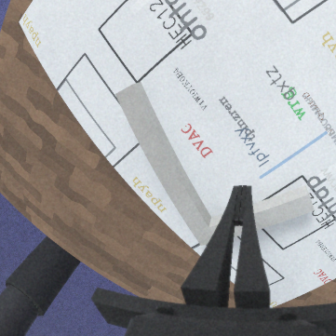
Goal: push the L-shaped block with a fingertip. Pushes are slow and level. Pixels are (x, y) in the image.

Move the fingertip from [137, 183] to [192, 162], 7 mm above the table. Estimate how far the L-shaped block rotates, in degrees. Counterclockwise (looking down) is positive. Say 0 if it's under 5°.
-21

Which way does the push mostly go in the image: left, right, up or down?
right
